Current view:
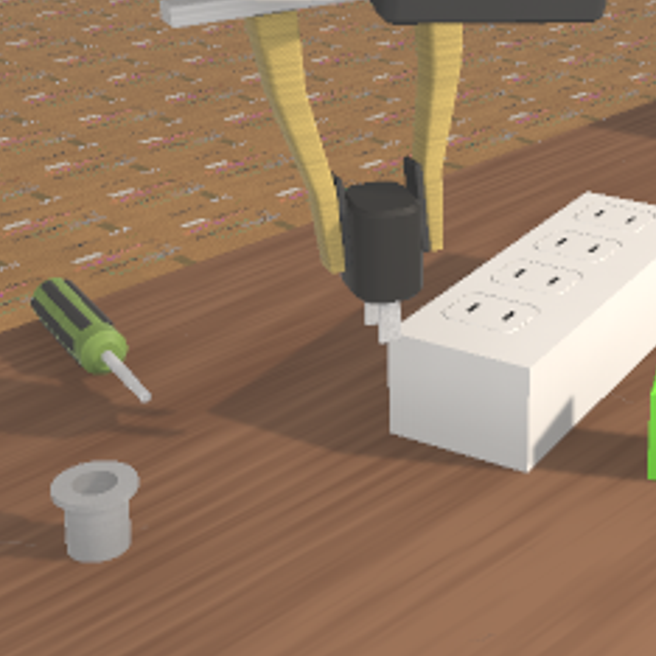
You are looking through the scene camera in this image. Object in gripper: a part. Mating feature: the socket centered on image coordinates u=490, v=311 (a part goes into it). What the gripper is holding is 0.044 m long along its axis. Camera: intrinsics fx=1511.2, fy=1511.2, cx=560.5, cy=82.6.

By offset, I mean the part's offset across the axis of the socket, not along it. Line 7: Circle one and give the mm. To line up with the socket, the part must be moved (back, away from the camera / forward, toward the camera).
Back, away from the camera, 21.9 mm
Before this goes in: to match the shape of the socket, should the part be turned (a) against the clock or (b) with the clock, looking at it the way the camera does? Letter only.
a
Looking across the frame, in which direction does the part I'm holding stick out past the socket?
To the left.
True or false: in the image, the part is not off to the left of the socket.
False
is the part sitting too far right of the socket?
no
